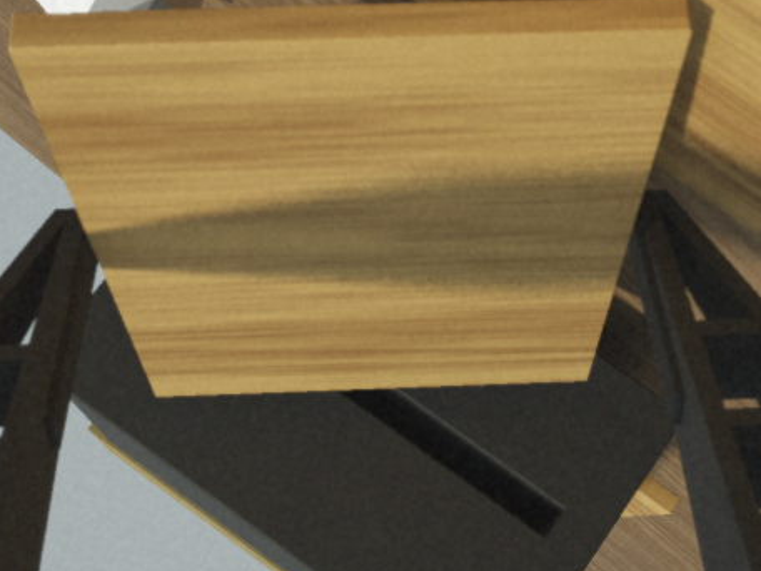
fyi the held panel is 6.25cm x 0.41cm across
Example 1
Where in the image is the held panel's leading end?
(372, 376)
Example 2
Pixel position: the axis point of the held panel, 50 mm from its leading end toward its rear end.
(363, 215)
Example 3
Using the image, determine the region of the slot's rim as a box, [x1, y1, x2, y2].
[205, 268, 564, 537]
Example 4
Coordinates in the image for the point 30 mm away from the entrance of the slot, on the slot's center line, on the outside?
(386, 356)
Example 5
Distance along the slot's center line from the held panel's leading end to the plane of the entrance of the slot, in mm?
Can't tell exactly from nearly end-on: probably 0 to 23 mm. A side view would settle it.
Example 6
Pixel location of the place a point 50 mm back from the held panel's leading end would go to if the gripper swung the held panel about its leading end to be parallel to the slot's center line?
(377, 284)
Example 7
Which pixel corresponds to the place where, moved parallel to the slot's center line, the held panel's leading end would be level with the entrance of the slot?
(371, 387)
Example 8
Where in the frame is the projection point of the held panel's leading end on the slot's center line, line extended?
(383, 388)
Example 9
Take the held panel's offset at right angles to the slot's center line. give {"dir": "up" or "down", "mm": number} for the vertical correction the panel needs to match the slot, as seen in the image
{"dir": "down", "mm": 1.9}
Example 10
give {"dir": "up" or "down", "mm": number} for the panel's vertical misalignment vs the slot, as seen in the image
{"dir": "up", "mm": 1.9}
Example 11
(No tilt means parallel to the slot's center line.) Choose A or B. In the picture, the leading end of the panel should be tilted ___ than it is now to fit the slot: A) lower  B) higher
B
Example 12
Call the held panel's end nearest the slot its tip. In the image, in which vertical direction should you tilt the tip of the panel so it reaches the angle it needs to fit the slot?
Up
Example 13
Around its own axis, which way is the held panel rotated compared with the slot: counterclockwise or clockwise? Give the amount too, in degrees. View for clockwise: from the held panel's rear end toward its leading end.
Counterclockwise, 37.6°
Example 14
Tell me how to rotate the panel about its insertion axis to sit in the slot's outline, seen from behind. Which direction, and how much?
Clockwise, 37.6 degrees
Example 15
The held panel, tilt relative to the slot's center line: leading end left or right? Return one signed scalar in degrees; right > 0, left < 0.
2.0
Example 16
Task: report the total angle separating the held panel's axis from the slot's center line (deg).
9.8°
